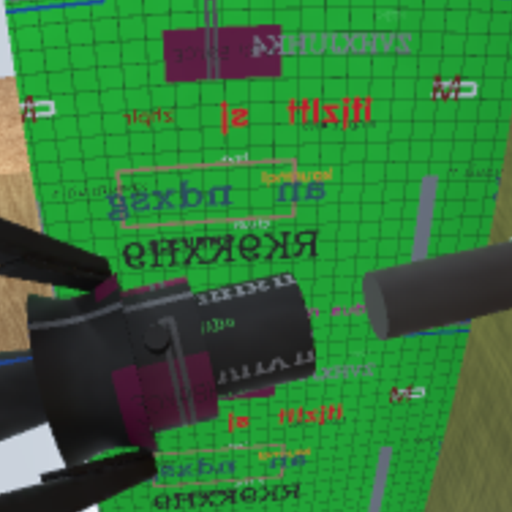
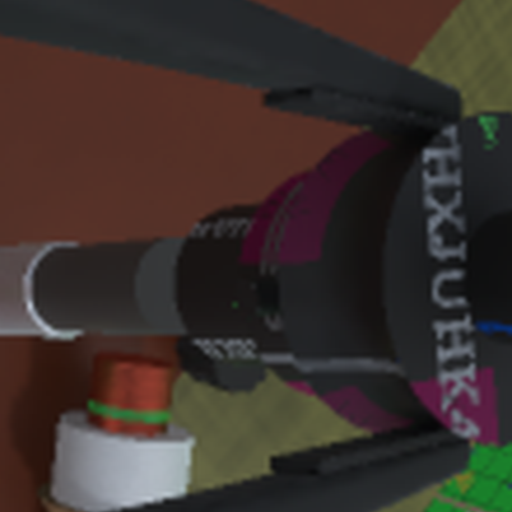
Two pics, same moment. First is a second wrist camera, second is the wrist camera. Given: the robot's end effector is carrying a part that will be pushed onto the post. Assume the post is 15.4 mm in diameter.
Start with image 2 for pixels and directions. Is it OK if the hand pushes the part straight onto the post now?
Yes. It's lined up and straight, so guide it straight on.
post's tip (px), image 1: [374, 306]
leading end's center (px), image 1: [300, 323]
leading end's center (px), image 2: [239, 285]
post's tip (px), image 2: [177, 286]
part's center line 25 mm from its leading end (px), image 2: [348, 282]
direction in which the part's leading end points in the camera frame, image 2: [-0.76, 0.02, 0.65]
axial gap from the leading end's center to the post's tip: 17.0 mm
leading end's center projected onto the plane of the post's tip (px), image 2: [177, 286]
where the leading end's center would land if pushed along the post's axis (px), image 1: [374, 306]
